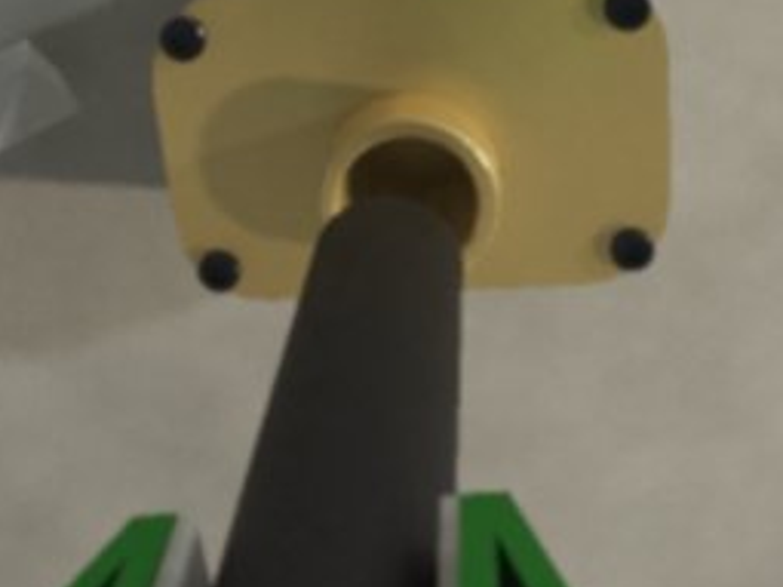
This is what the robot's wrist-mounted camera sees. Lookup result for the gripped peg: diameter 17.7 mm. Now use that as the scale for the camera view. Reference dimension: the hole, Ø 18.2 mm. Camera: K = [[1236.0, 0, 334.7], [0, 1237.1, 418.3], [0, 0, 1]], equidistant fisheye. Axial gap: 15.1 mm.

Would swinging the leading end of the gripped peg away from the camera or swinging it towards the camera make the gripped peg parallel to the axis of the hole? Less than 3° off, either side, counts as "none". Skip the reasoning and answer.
none
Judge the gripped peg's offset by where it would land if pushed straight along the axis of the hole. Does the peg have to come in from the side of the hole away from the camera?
Yes
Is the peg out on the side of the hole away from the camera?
Yes
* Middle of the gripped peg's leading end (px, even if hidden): (388, 261)
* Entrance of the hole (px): (408, 205)
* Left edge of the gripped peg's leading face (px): (327, 252)
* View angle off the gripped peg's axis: 23°
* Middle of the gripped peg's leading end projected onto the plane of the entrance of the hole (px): (395, 215)
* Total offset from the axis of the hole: 0.21 cm
